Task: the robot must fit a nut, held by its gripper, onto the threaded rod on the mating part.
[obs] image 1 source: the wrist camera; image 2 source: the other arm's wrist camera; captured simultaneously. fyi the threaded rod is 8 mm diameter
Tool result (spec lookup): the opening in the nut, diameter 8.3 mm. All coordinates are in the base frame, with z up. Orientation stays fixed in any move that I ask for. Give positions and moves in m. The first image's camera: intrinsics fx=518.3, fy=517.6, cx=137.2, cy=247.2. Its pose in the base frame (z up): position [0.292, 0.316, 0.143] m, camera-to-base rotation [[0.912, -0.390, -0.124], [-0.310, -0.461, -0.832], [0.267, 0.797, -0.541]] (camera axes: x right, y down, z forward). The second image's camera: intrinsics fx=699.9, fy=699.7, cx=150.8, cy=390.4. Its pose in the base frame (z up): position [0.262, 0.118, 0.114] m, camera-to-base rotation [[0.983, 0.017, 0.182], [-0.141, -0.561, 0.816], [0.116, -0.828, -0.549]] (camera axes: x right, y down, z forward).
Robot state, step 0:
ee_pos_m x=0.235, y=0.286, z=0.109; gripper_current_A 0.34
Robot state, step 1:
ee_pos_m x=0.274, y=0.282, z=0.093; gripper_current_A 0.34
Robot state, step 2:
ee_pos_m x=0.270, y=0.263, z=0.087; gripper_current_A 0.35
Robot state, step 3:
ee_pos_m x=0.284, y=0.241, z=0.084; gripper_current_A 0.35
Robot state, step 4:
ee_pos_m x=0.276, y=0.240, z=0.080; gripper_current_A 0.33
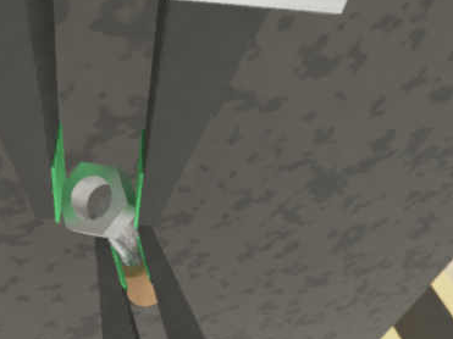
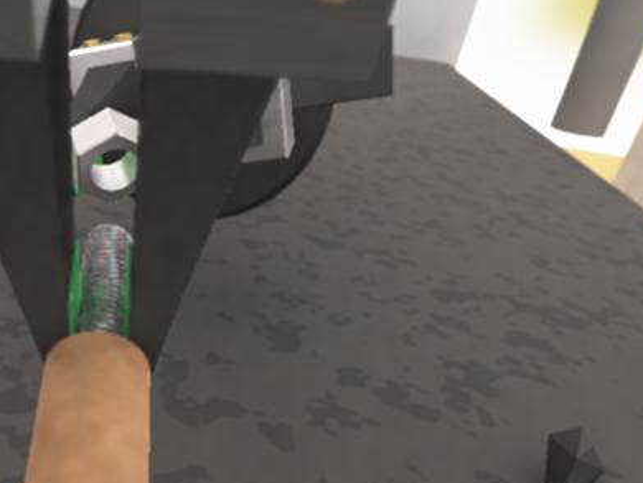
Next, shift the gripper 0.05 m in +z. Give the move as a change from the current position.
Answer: x=0.000, y=0.000, z=0.050
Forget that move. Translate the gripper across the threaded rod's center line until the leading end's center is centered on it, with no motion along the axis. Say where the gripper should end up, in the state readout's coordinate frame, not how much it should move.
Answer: x=0.276, y=0.241, z=0.074
